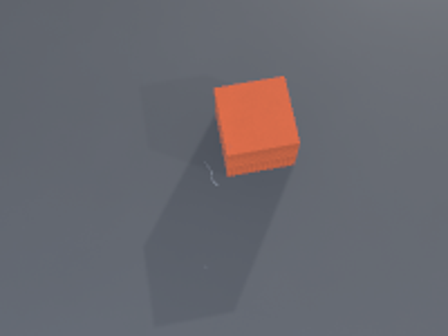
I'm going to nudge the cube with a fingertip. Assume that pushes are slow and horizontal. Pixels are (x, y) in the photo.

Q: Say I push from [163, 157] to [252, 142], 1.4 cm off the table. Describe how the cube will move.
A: It slides, and turns counterclockwise by about 25° (seen from above).
